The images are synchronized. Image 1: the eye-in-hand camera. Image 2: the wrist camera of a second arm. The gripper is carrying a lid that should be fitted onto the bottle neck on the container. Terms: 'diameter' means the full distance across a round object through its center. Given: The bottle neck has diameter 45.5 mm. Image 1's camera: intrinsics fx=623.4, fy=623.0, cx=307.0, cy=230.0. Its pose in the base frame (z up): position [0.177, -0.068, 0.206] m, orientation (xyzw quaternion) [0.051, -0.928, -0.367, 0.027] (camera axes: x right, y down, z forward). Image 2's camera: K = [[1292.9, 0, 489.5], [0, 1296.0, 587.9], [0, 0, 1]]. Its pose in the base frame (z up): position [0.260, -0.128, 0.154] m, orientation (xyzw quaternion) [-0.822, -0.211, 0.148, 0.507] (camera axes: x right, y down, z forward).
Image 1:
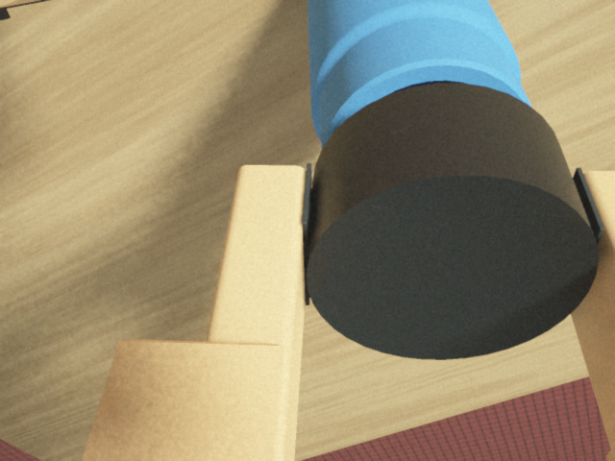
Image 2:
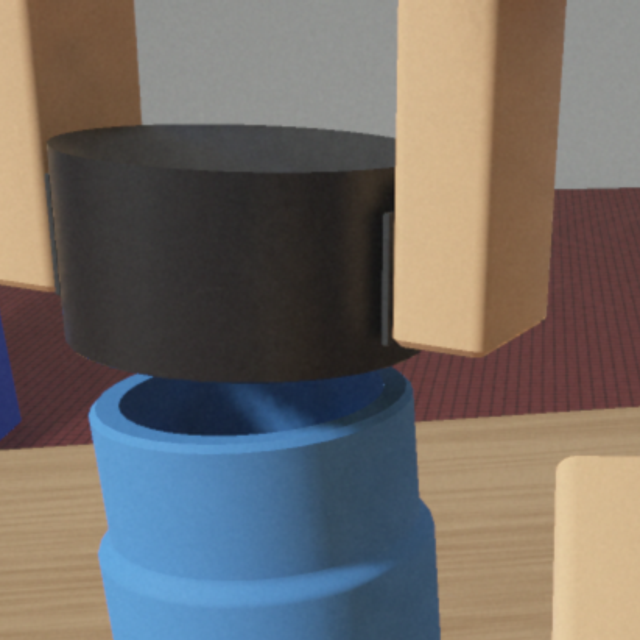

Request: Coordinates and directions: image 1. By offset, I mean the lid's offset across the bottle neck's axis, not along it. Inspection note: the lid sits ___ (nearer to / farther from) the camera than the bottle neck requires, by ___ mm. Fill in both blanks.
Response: Farther from, 1.3 mm
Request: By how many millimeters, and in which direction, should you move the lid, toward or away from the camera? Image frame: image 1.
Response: 1.3 mm toward the camera
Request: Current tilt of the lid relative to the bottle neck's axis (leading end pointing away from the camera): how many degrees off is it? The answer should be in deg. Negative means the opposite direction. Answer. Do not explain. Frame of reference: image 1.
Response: -1
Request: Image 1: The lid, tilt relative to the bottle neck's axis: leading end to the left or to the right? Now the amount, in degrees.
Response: Right, 4 degrees
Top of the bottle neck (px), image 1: x=429, y=158
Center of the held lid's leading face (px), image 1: x=434, y=187
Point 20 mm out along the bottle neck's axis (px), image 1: x=445, y=222
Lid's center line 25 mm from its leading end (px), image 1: x=447, y=282
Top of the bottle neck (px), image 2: x=253, y=391
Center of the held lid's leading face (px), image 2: x=251, y=333
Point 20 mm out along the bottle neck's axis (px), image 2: x=236, y=249
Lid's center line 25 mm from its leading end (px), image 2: x=245, y=145
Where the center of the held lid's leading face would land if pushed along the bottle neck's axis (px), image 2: x=257, y=389
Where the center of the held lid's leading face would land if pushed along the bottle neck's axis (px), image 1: x=428, y=163
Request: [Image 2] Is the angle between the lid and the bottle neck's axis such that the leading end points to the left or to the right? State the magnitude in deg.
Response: Left, 4 degrees
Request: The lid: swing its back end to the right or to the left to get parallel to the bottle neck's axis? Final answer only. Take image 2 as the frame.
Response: Left
